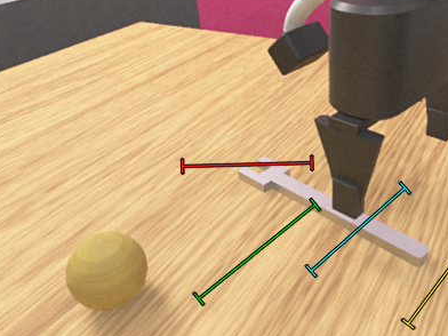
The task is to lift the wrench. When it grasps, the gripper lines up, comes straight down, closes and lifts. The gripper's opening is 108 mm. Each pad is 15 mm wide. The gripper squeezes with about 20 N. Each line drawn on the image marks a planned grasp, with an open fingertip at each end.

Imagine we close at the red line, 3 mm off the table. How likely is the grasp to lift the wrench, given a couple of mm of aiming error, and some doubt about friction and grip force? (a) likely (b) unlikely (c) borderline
b
